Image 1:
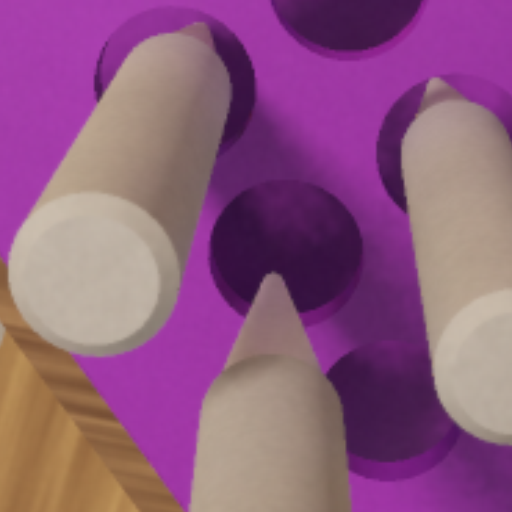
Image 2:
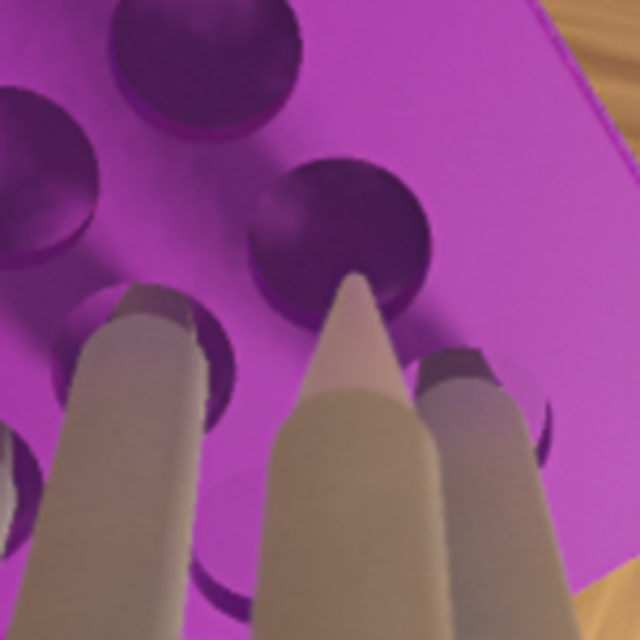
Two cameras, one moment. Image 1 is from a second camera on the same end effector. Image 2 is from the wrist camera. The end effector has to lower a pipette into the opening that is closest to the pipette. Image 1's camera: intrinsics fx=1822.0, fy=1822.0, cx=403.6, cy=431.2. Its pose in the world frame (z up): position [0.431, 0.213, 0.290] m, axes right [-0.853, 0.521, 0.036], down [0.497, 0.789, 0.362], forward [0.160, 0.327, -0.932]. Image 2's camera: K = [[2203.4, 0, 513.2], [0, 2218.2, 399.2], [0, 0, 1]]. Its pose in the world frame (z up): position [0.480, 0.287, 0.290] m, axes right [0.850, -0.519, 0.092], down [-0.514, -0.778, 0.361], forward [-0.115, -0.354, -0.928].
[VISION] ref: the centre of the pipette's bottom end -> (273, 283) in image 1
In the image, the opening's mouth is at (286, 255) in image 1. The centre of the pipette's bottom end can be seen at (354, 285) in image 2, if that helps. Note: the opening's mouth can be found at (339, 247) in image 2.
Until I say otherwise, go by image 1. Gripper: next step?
It's lined up and straight, so slide it straight in.
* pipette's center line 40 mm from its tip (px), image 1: (271, 473)
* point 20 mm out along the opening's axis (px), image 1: (279, 328)
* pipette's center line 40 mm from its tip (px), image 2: (352, 535)
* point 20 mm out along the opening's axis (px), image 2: (345, 343)
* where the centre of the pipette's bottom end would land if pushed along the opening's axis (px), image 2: (351, 248)
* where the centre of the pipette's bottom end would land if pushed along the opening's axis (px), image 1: (276, 255)
